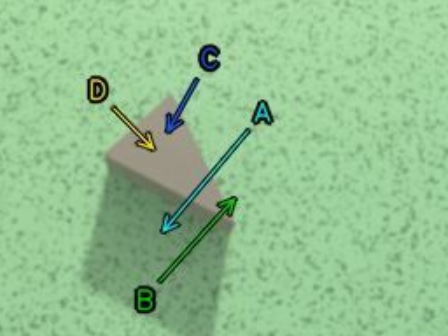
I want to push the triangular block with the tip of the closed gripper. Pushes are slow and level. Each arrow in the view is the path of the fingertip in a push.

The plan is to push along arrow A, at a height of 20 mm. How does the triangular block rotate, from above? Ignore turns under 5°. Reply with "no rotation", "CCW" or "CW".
CW
